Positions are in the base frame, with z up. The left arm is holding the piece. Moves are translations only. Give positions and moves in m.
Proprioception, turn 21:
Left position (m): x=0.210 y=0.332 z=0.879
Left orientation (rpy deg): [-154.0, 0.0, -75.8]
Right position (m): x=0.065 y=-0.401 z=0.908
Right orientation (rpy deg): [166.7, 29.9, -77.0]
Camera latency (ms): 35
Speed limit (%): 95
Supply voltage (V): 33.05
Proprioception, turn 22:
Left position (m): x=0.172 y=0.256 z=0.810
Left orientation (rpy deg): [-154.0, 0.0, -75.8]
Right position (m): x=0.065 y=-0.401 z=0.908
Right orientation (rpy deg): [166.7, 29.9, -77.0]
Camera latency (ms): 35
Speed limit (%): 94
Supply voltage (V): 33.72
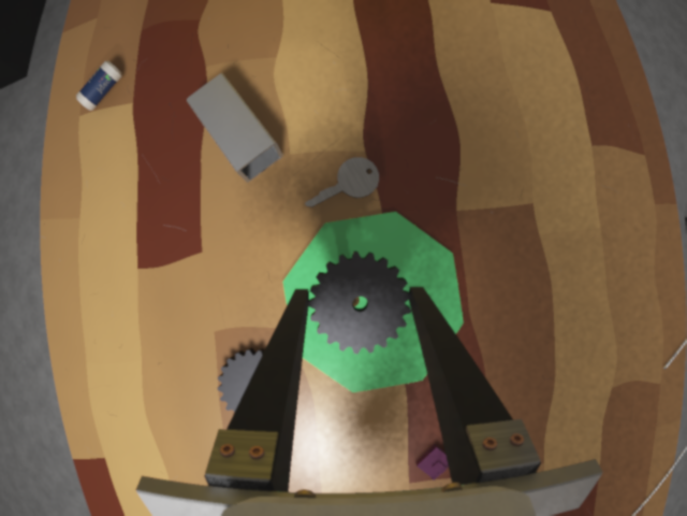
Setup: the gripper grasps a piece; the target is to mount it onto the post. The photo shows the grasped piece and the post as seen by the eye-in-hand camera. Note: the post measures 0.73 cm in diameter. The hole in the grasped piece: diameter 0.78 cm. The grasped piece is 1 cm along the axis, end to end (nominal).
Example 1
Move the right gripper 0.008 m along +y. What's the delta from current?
x=0.000 y=0.008 z=0.000

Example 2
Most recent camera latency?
35 ms
